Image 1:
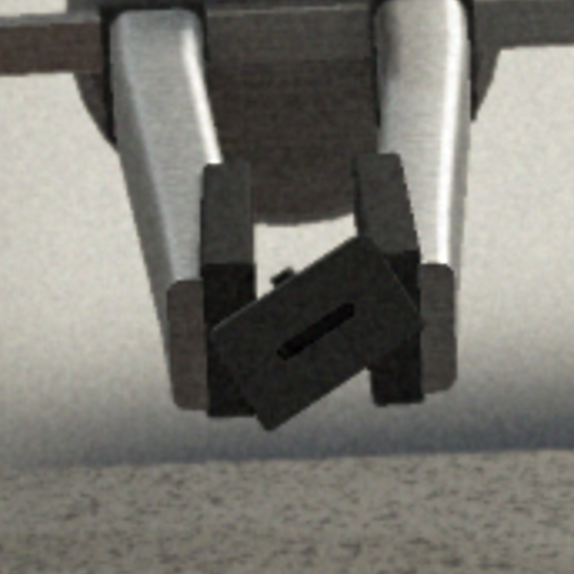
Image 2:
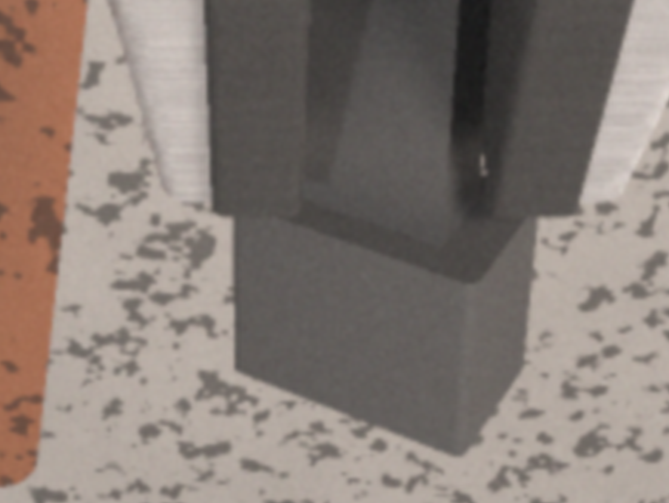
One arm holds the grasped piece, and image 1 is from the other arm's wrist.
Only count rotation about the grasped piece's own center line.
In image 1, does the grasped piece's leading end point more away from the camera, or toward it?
toward
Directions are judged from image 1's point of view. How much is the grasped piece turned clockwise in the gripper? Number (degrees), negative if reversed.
-30
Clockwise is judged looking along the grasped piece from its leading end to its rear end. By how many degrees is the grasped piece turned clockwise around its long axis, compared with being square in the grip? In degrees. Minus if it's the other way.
-30
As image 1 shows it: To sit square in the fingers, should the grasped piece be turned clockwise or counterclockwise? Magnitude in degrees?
30 degrees clockwise
